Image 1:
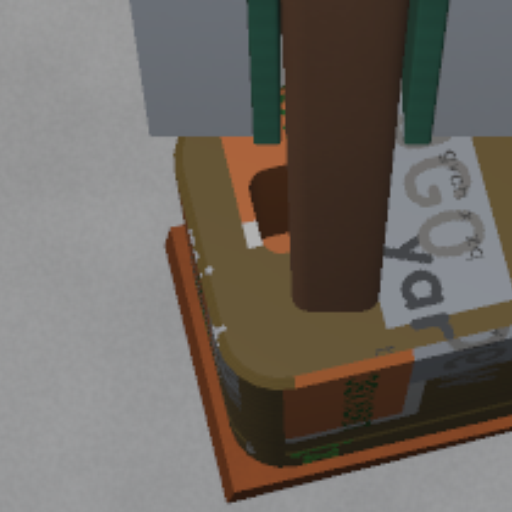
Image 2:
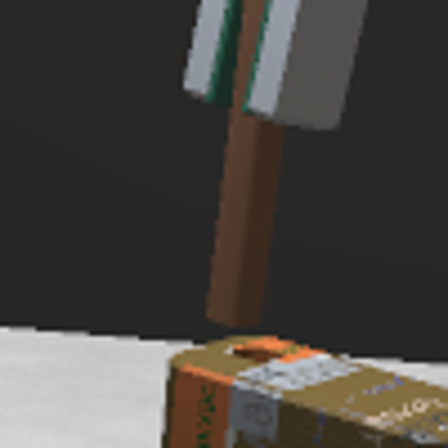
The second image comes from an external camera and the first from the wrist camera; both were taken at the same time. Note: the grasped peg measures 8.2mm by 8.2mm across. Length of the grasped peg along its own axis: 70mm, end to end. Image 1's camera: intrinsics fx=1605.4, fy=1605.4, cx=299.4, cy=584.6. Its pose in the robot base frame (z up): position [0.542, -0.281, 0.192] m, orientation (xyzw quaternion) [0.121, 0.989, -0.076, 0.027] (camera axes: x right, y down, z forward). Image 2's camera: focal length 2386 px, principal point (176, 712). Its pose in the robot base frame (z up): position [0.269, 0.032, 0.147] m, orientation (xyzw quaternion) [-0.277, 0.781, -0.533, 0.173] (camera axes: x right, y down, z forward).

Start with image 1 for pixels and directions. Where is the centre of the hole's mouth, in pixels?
(299, 205)
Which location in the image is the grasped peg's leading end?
(335, 270)
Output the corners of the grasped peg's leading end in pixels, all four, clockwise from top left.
(291, 229), (378, 229), (379, 311), (291, 311)
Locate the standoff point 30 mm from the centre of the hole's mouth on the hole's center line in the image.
(299, 60)
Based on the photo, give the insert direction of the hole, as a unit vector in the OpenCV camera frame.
[0.00, 0.16, 0.99]
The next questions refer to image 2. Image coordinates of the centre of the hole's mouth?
(257, 354)
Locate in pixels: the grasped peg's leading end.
(233, 320)
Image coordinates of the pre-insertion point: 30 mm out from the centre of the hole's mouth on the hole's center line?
(272, 202)
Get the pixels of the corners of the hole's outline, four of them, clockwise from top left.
(225, 352), (252, 345), (289, 356), (262, 363)
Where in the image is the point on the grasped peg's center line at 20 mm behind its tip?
(246, 216)
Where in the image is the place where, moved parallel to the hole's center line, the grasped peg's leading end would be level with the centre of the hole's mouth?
(228, 364)
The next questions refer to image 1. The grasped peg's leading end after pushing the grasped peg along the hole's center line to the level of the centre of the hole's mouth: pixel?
(333, 301)
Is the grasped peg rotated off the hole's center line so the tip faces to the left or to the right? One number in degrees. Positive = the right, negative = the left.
1
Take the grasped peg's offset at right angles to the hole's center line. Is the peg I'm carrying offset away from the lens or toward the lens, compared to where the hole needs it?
It's offset toward the lens.
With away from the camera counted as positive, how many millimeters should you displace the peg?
10.0 mm
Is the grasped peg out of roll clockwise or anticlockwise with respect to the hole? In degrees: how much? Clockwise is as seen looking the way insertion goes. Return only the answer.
clockwise, 14°
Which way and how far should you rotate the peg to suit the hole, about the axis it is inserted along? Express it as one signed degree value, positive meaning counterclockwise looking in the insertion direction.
+14°
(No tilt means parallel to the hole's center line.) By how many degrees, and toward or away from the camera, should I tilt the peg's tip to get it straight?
3 degrees, away from the camera.
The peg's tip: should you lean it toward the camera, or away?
away
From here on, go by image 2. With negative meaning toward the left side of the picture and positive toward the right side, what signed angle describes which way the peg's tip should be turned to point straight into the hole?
+2°
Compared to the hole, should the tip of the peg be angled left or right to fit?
Right.
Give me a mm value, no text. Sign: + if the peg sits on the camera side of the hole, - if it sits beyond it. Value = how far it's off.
9.2
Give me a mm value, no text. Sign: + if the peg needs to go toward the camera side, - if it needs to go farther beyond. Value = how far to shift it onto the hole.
-9.2
